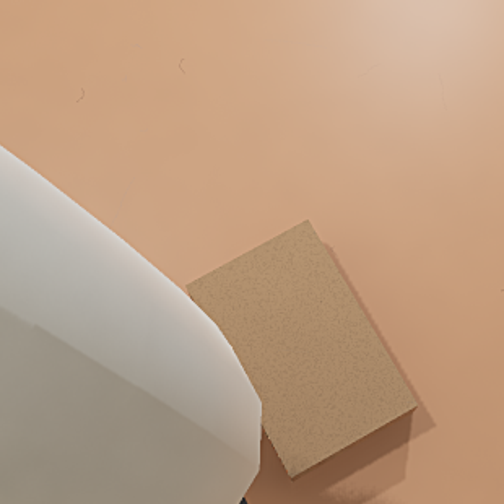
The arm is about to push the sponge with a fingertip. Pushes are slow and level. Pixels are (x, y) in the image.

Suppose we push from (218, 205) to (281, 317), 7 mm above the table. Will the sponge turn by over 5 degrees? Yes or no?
No
